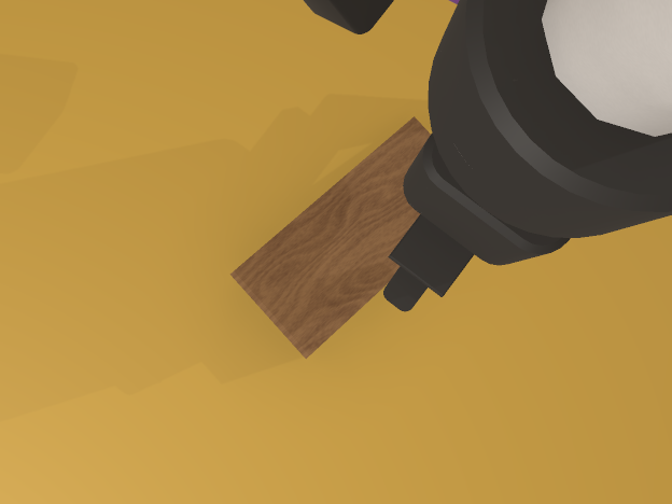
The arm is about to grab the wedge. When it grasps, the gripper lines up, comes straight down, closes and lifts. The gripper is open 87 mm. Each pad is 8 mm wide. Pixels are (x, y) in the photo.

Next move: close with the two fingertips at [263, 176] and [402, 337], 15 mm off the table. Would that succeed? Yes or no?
Yes
